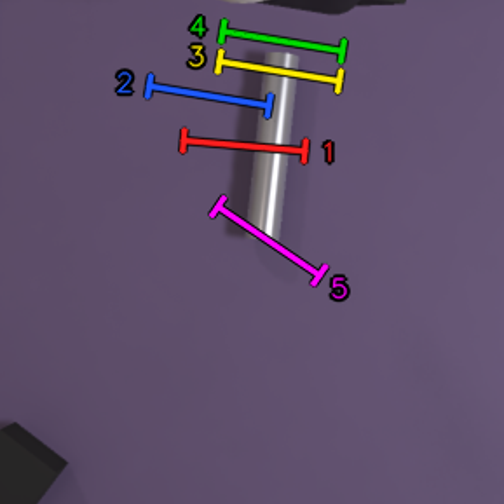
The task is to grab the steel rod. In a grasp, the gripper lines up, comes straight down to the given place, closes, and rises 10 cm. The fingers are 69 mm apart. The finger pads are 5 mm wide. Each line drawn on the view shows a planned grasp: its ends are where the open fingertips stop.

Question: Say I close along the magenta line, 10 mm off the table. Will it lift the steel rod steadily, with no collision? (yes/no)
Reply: no
